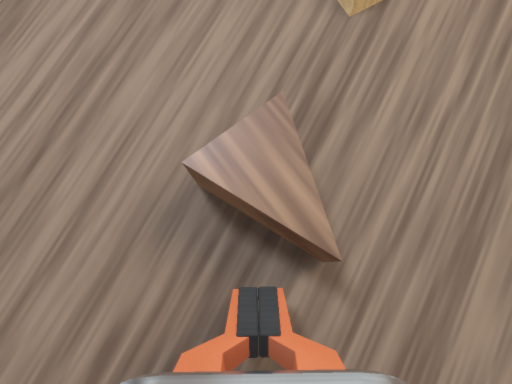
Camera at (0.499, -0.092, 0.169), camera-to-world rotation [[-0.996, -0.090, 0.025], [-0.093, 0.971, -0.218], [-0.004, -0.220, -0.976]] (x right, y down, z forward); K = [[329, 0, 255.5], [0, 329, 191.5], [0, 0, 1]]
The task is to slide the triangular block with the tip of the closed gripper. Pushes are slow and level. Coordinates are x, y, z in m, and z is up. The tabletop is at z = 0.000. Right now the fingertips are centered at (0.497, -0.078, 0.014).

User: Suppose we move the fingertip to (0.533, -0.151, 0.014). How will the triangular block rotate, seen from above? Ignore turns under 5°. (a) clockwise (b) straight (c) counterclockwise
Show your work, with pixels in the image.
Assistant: The push goes from (257, 297) to (200, 139).
In the image, it goes mostly up.
The center of mass is at (266, 179).
The push's line passes left of the center of mass.
Pushing up, left of the center of mass, turns it clockwise.
Answer: a

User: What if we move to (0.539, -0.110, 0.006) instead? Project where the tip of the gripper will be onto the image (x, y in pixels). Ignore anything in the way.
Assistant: (179, 221)
